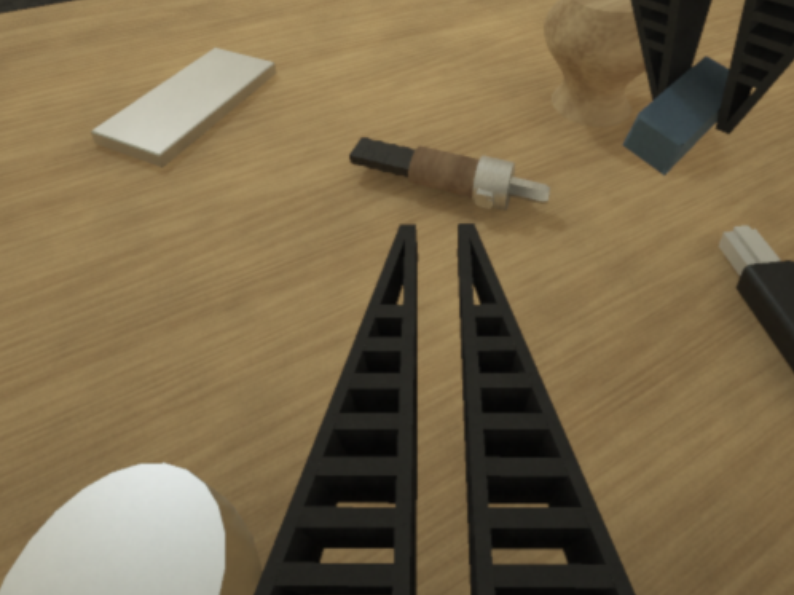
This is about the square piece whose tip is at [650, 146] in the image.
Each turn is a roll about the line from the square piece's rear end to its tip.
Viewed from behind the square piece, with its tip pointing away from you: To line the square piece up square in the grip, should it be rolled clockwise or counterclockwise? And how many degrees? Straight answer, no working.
12.0° clockwise
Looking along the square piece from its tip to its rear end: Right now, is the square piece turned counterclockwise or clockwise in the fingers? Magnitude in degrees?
12.0° clockwise
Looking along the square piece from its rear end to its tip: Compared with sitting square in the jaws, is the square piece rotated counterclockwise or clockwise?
Counterclockwise
